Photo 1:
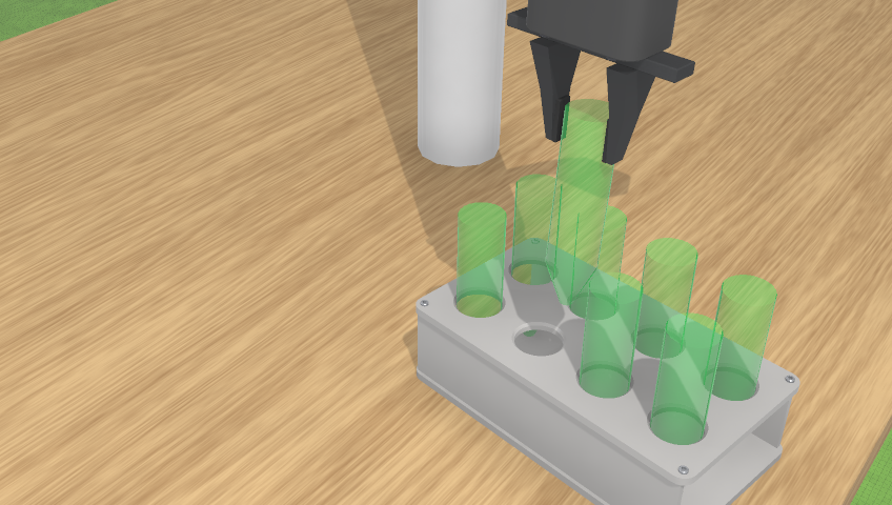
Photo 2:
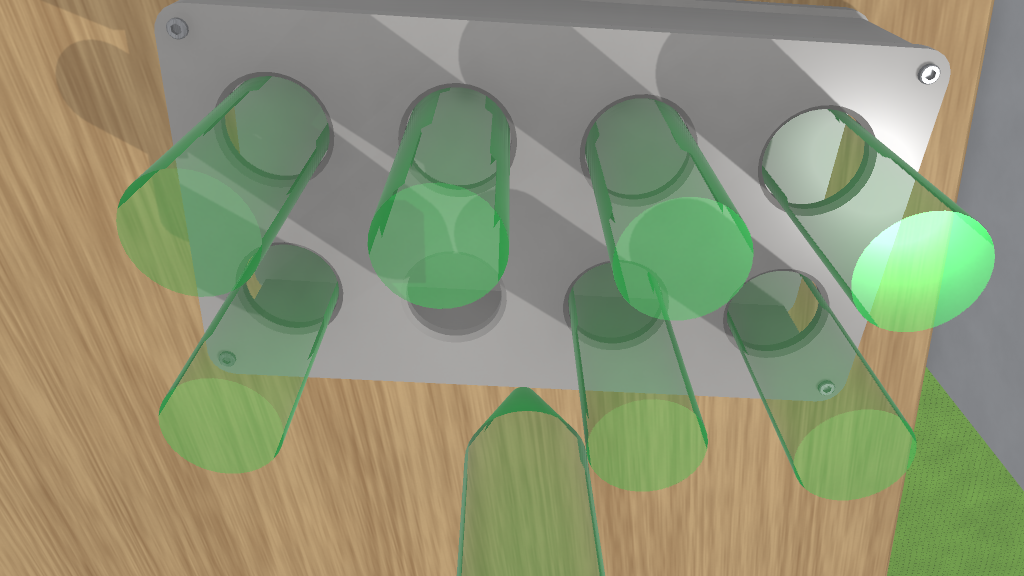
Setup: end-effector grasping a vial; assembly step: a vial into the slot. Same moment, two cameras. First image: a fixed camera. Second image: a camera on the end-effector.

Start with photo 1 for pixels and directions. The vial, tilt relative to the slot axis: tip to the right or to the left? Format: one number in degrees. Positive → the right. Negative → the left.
-3
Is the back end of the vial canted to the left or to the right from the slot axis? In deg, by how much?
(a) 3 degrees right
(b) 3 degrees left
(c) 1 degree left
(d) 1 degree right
a
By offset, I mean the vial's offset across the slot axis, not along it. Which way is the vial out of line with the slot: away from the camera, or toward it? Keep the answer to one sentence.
It is out of line toward the camera.
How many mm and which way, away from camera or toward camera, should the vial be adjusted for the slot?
14.9 mm away from the camera.
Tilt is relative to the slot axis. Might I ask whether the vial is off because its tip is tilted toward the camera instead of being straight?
Yes
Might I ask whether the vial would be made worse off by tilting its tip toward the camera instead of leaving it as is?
Yes
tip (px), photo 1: (565, 301)
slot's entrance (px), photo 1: (539, 338)
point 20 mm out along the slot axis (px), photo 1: (541, 308)
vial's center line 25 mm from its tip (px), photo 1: (572, 258)
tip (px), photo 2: (523, 398)
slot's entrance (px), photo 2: (453, 298)
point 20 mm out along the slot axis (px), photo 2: (448, 339)
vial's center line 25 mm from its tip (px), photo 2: (526, 468)
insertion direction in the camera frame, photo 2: [0.00, -0.50, 0.87]
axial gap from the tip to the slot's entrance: 36.3 mm
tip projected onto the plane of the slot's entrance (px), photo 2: (521, 315)
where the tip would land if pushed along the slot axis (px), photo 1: (560, 358)
